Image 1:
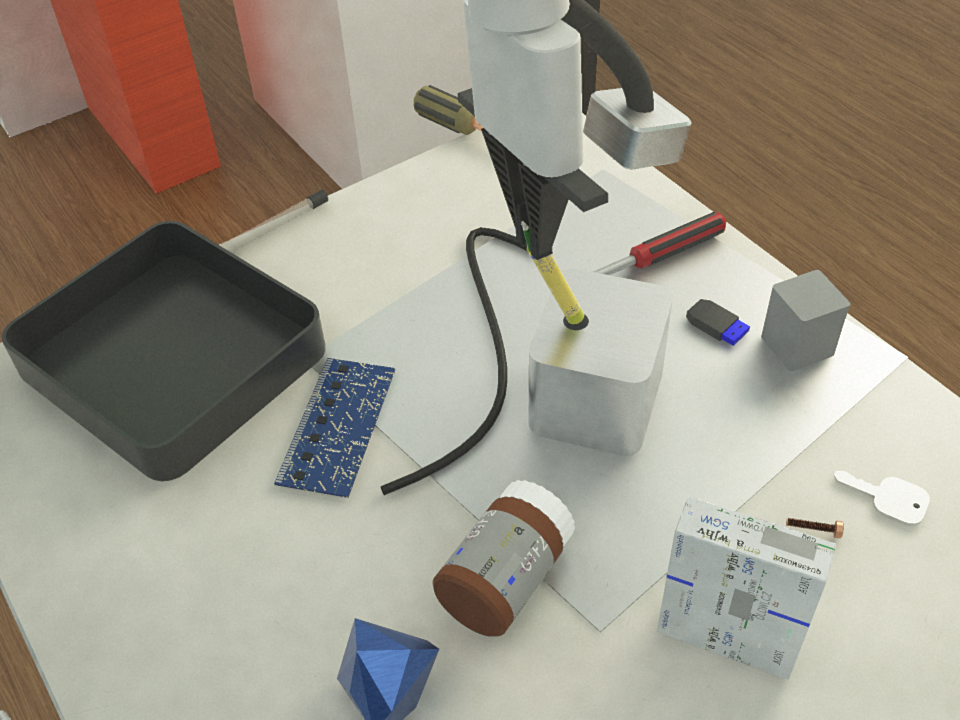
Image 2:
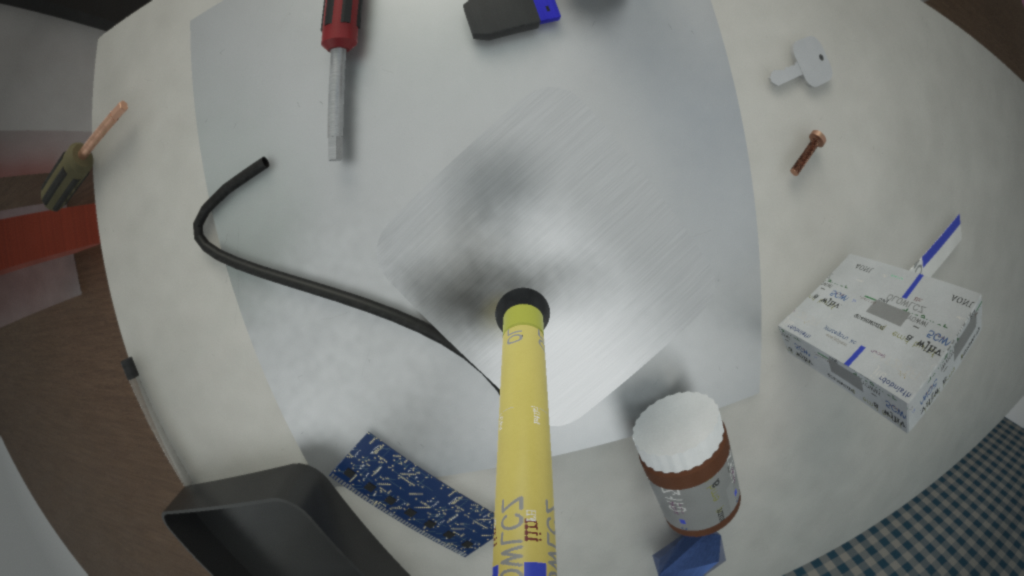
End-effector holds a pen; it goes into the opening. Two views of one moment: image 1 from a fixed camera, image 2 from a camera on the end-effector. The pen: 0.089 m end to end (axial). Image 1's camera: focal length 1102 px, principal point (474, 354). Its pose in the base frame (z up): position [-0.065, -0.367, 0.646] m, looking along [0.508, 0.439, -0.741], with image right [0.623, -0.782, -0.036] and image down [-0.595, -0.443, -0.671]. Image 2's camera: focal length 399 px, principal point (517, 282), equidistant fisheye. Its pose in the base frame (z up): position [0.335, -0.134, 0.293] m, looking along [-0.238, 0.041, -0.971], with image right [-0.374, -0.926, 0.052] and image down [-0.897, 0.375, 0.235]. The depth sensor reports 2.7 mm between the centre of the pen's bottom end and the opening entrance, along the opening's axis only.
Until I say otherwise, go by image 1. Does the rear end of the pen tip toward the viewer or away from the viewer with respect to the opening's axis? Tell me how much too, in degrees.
10° toward
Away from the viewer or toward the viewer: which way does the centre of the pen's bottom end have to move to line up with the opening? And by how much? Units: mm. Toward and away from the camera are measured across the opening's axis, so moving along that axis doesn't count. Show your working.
Image 1: leading end at (576, 317), opening at (575, 320)
Image 2: leading end at (523, 317), opening at (522, 314)
Let g be the gap along the axis, d the offset away from image 1's camera, and s the offset to the right in image 1
s ≈ 0.0 mm
In image 1 it looks 1.9 mm out along the axis: 0.69 g + 0.72 d = 1.9
In image 2 it looks 0.8 mm out along the axis: 0.32 g - 0.69 d - 0.65 s = 0.8
Solving: g = 2.7 mm, d = 0.1 mm
Final answer: 0.1 mm toward
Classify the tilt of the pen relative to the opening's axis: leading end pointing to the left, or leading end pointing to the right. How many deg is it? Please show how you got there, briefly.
Leading end at (576, 317)
50 mm back along its center line: (547, 266)
If it were straight, that would be at (579, 252)
The difference has a component of 31.0 px to the left
At about 1.88 px/mm, that's 31.0 / 1.88 = 16.5 mm
Its rear end leans asin(16.5 / 50) = 19° that way, so its leading end points to the right
Final answer: 19° right
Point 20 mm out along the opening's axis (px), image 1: (577, 296)
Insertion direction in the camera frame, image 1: [0.04, 0.67, 0.74]
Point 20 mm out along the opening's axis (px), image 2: (528, 342)
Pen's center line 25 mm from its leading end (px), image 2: (523, 391)
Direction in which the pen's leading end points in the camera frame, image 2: [0.01, -0.57, 0.82]
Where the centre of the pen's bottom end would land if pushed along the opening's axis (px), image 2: (522, 314)
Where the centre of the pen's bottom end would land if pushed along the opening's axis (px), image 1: (576, 320)
